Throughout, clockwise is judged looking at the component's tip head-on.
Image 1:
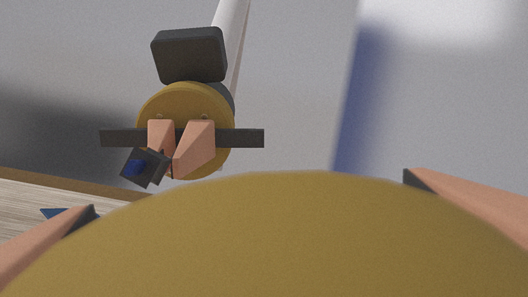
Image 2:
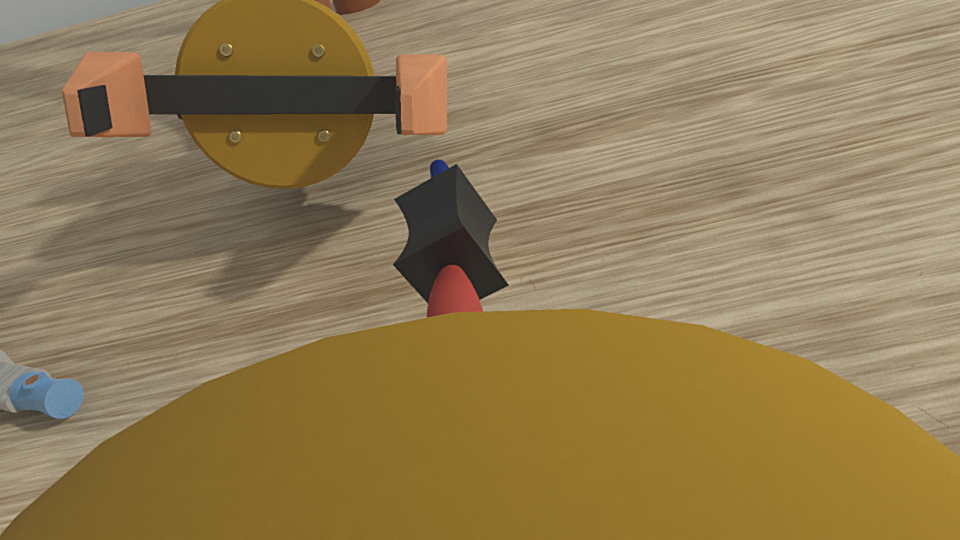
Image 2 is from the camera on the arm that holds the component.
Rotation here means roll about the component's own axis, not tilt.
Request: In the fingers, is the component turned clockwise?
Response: yes

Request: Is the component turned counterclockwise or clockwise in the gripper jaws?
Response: clockwise
